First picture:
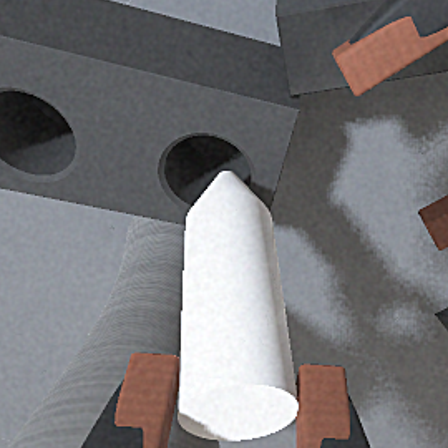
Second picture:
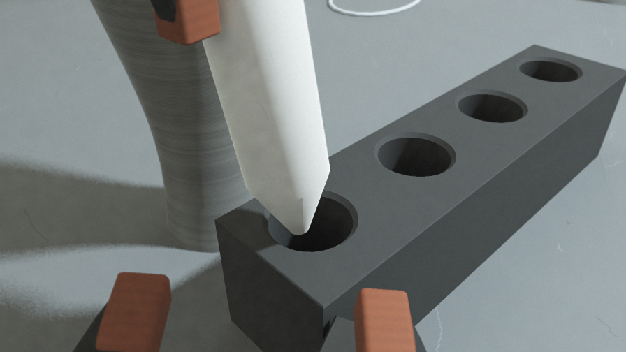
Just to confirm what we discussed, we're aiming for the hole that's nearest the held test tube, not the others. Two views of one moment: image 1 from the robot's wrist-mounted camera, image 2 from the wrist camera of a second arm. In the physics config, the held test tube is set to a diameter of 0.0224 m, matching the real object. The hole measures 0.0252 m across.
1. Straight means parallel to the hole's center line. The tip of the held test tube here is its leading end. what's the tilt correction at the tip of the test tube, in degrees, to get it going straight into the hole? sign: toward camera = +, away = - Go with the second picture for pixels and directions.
+3°
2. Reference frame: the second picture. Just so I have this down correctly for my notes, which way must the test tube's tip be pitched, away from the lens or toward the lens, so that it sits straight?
Toward
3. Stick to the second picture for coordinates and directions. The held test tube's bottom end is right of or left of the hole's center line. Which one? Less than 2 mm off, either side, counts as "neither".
left
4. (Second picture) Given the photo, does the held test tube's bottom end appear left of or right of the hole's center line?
left
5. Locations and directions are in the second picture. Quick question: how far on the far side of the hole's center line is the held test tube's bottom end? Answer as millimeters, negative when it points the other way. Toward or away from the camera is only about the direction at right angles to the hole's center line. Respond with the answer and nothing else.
-4.8
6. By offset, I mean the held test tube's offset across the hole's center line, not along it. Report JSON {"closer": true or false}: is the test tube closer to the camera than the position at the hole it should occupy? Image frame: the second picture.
{"closer": true}
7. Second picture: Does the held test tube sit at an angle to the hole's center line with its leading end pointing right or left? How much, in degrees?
8° right
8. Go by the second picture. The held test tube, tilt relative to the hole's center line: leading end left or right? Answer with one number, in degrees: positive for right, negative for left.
8
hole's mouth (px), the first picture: (207, 177)
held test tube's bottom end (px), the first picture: (227, 178)
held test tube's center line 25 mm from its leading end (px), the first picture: (230, 238)
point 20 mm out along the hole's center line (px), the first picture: (198, 219)
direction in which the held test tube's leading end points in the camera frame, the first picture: [-0.11, -0.72, 0.68]
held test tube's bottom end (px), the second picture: (299, 227)
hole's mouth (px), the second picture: (310, 217)
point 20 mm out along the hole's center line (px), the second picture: (309, 161)
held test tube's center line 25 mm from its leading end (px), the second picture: (283, 157)
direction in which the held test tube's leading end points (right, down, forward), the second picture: [0.15, 0.77, 0.62]
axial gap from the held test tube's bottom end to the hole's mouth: 0.5 mm
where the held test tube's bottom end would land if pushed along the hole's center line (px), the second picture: (299, 229)
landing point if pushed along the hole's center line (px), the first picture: (227, 177)
